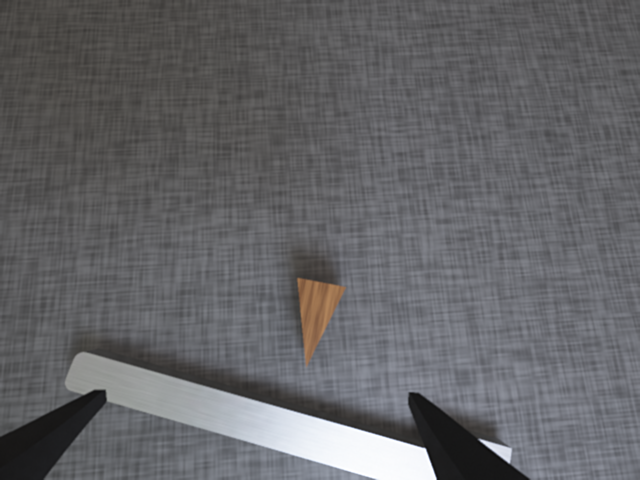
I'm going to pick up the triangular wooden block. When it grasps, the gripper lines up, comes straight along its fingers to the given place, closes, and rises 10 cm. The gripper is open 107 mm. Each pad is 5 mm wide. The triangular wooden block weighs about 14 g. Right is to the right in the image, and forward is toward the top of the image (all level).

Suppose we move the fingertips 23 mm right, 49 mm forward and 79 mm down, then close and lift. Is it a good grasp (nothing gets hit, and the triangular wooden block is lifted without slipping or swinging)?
No.
